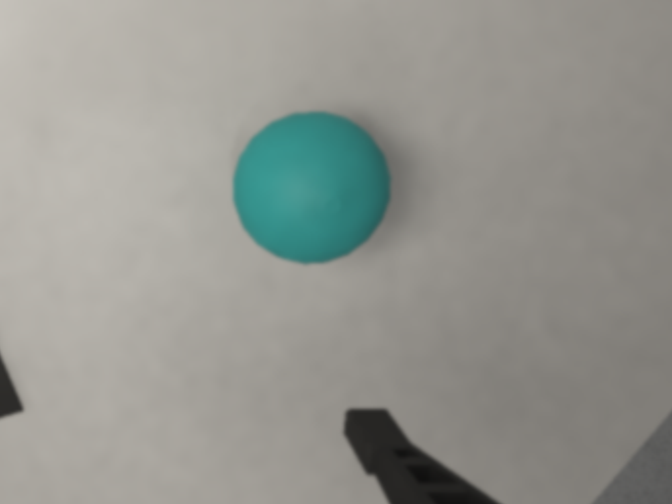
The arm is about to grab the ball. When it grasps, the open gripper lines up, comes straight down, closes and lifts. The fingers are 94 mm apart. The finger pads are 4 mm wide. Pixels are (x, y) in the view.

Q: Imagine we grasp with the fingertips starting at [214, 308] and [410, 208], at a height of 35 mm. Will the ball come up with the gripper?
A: No.
